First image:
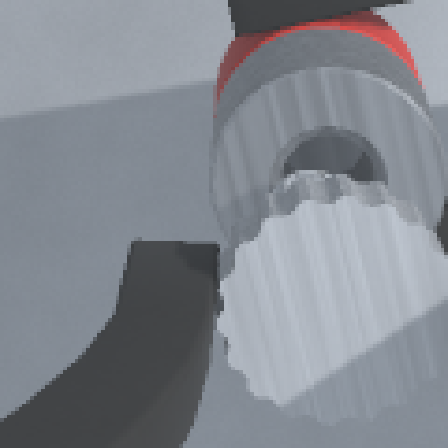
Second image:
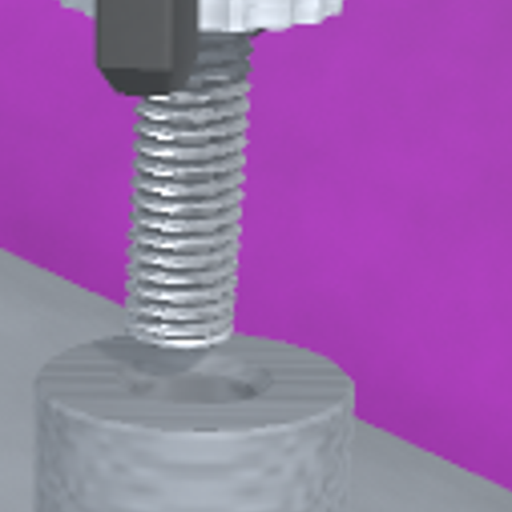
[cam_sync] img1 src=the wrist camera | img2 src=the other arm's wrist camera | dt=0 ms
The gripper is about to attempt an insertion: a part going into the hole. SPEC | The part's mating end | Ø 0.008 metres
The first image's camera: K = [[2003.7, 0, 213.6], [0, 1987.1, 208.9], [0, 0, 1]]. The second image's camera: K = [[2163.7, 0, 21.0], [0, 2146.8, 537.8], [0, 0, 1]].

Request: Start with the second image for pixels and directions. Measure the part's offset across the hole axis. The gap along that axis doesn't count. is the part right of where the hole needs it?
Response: no

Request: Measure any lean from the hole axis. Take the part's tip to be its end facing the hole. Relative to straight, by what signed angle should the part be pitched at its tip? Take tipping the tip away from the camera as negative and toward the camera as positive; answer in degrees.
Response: +3°

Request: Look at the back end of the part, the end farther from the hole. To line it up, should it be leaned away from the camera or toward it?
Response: Away

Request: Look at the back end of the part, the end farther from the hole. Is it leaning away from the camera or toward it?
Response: Toward it

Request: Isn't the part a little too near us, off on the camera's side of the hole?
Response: No

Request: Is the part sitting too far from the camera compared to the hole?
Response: Yes

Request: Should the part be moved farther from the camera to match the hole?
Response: No
